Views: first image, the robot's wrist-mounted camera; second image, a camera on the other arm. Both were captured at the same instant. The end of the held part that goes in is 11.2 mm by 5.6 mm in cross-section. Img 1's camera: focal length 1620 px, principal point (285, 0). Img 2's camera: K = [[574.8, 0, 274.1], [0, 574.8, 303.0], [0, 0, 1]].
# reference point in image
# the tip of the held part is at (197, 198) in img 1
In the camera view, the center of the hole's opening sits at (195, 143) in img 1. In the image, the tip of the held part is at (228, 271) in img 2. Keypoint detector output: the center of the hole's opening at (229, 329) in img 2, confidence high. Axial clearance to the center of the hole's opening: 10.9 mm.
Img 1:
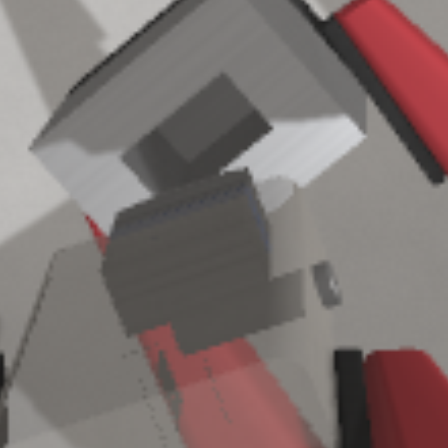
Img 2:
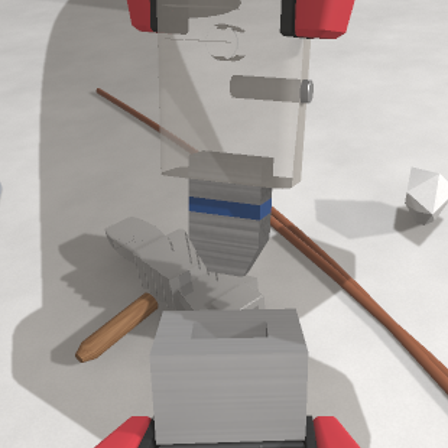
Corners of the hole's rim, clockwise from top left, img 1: (118, 157), (223, 71), (273, 128), (168, 213)
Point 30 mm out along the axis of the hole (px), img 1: (149, 264)
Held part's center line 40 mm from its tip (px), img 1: (164, 421)
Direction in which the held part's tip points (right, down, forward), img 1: [0.00, -0.21, 0.98]
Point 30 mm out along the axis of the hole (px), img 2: (226, 145)
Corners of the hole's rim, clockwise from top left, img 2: (193, 322), (266, 321), (268, 337), (190, 339)
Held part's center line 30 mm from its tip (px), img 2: (233, 67)
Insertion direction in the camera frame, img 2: [-0.01, 0.94, 0.35]
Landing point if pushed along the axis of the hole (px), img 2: (230, 334)
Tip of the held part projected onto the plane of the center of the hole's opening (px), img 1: (210, 158)
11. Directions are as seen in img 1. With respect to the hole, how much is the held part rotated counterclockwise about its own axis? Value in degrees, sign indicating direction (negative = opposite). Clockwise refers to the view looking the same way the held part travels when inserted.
-21
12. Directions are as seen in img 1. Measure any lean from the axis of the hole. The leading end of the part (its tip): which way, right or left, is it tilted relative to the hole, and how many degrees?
Left, 3°
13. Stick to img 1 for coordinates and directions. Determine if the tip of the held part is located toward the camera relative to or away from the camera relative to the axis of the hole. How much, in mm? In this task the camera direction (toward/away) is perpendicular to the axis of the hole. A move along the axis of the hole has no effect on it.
Away, 0.9 mm
